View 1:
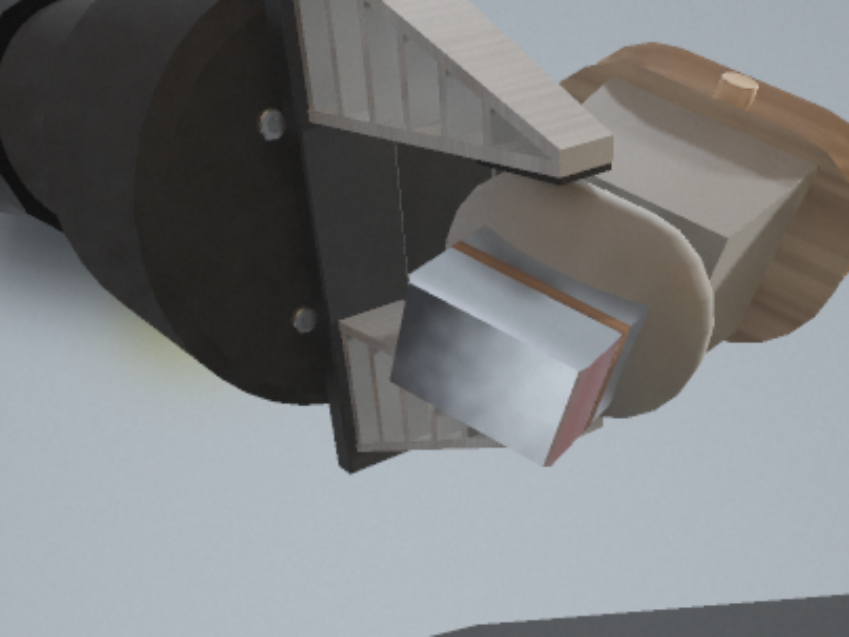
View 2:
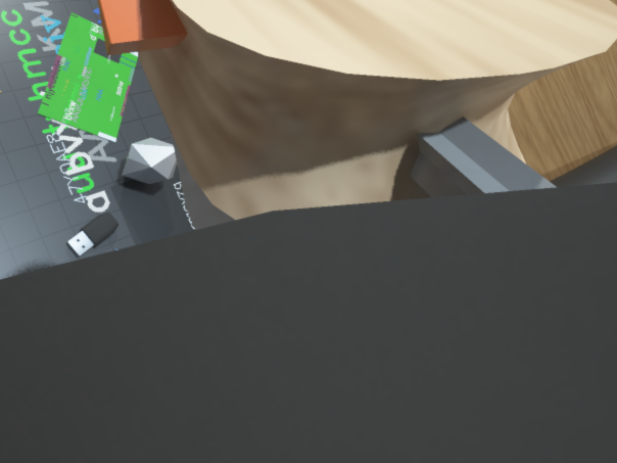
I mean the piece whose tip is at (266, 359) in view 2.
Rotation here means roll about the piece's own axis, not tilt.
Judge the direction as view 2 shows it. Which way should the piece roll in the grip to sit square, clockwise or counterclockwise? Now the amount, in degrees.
Clockwise, 19°
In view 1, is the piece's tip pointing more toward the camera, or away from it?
Toward
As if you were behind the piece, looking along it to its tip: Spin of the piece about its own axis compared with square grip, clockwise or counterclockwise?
Counterclockwise
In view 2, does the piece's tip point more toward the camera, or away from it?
Away
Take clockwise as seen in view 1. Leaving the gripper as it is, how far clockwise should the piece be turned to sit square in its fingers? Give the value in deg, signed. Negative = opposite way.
-19
